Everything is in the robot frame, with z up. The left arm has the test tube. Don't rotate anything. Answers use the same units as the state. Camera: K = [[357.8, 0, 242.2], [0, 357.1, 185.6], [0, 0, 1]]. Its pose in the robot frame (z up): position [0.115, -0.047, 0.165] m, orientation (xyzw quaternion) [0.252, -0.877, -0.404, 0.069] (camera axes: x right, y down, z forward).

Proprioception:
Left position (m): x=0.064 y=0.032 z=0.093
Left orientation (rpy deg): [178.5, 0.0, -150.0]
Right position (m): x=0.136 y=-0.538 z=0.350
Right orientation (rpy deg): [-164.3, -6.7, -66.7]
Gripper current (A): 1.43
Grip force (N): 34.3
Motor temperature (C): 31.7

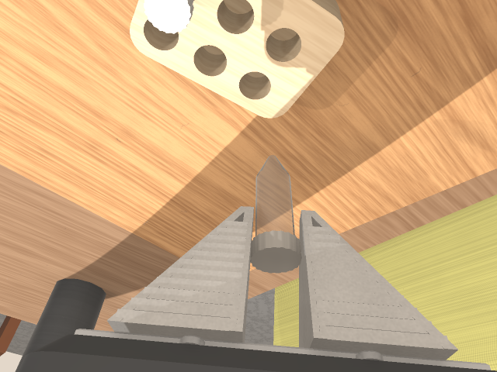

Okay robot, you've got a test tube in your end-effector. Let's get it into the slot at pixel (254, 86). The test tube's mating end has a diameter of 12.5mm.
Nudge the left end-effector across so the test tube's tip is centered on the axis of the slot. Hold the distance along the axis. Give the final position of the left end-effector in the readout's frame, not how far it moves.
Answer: x=0.074 y=0.034 z=0.093
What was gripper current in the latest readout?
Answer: 1.43 A
